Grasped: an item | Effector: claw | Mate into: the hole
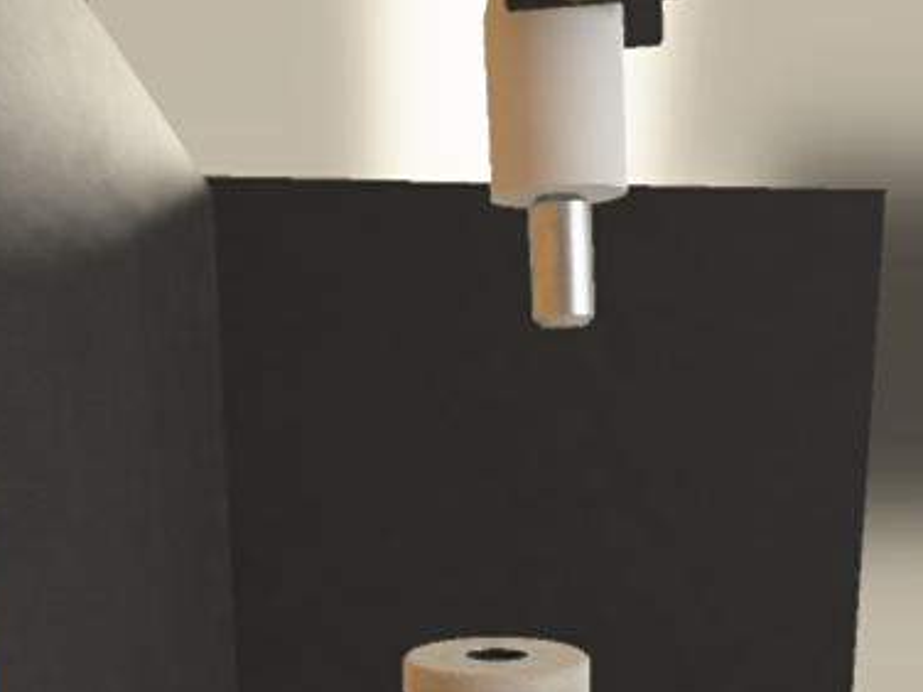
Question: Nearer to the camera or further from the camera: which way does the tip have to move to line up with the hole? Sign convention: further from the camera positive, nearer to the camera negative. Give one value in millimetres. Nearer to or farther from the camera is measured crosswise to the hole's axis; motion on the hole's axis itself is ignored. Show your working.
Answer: Tip at (564, 326), hole at (496, 655)
Gap along the axis ≈ 29.5 mm
Pushed straight in, it lands at (560, 648)
Its miss has a component of 7.0 px further from the camera
Scale that way ≈ 2.22 px/mm
Offset = 7.0 / 2.22 = 3.2 mm
Answer: -3.2

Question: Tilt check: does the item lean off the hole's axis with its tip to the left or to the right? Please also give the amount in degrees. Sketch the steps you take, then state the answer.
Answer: Tip at (564, 326)
20 mm back along its center line: (554, 85)
If it were straight, that would be at (567, 84)
The difference has a component of 12.6 px to the left
At about 11.64 px/mm, that's 12.6 / 11.64 = 1.1 mm
Its rear end leans asin(1.1 / 20) = 3° that way, so its tip points to the right
Answer: Right, 3°

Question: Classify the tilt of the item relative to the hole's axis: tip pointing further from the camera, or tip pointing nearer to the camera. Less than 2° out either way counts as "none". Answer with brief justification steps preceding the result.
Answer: If it were straight, the item would be seen about 93° from end-on
It's seen about 93° from end-on
Its rear end leans 93 - 93 = 0°
Answer: none
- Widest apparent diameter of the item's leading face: 43 px
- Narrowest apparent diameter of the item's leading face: 2 px
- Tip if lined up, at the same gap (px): (496, 324)
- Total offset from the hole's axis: 6.8 mm
